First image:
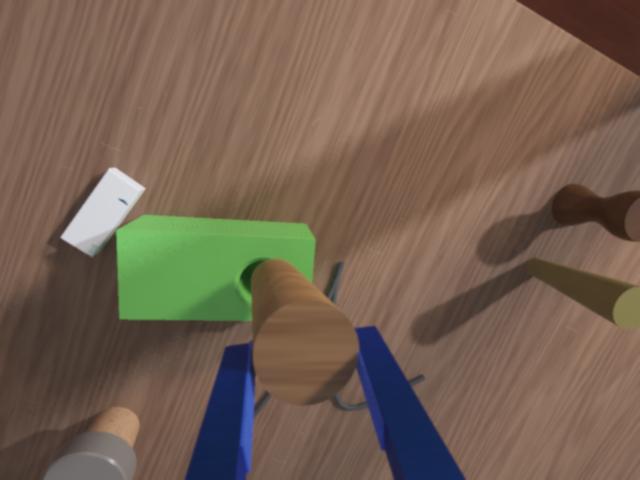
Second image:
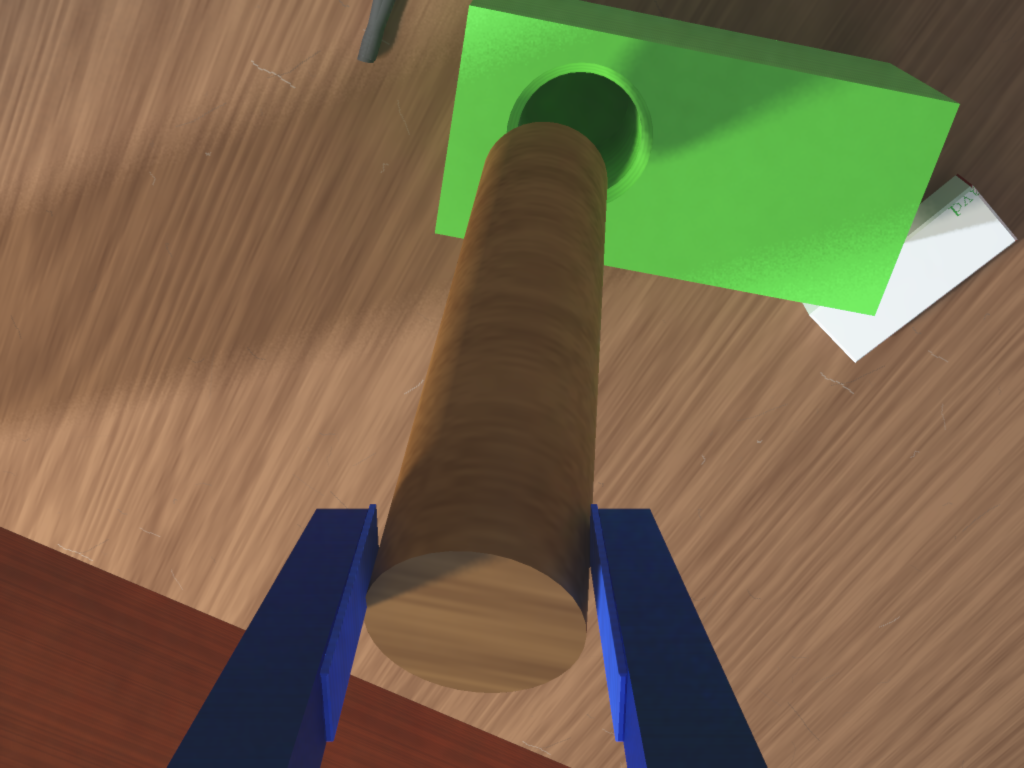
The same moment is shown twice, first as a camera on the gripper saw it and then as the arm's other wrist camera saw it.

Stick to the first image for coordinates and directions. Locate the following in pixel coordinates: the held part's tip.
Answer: x=275, y=282
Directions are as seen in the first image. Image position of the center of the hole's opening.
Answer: x=263, y=284
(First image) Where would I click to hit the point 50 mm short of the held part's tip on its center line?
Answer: x=285, y=305
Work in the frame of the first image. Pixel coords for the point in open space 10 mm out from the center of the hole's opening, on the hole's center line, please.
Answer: x=263, y=291
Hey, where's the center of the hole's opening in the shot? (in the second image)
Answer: x=579, y=138
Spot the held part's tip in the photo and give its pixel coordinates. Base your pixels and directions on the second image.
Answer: x=544, y=181
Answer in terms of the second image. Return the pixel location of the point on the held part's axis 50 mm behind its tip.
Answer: x=518, y=345
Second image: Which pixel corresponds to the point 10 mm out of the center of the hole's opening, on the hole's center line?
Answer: x=580, y=152
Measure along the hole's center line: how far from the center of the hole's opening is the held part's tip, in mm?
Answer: 12.9 mm
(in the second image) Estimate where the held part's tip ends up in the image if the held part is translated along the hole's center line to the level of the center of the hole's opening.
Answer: x=545, y=162
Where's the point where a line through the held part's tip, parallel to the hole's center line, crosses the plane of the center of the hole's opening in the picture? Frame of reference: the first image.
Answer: x=274, y=274
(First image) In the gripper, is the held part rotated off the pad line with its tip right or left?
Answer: Left
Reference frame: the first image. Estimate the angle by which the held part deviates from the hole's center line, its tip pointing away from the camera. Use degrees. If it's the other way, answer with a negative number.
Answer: 11
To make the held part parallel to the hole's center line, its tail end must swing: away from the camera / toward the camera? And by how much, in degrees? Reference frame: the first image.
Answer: Away, 11 degrees
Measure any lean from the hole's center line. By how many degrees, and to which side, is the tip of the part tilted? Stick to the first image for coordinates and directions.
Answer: 2° to the left
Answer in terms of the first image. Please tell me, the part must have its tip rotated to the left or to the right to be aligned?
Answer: To the right.
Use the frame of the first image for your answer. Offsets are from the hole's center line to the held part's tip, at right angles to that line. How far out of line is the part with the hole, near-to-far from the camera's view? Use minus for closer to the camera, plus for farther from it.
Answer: -5.0 mm
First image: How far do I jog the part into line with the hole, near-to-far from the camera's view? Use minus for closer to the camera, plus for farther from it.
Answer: +5.0 mm
